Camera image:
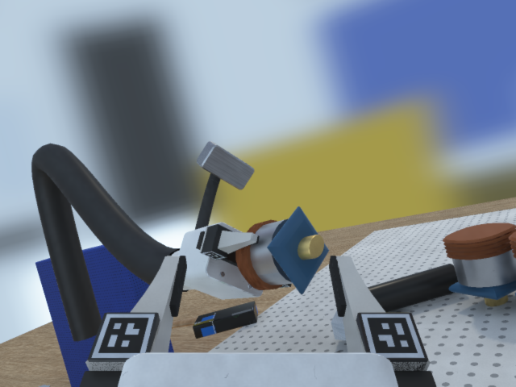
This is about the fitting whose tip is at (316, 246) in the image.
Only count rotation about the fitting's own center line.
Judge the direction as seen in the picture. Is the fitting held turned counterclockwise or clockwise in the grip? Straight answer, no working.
clockwise

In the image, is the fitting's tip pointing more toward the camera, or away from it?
toward
